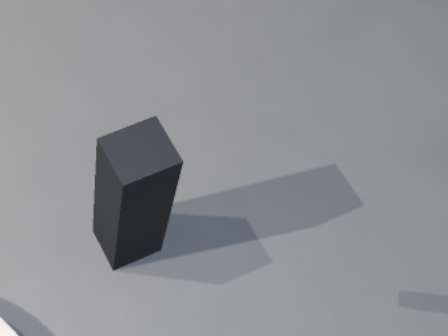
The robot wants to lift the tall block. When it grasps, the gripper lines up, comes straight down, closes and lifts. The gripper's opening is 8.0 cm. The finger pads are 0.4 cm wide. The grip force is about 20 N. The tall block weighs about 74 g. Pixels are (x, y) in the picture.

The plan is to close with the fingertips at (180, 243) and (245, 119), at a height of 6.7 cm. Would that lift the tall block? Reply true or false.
false
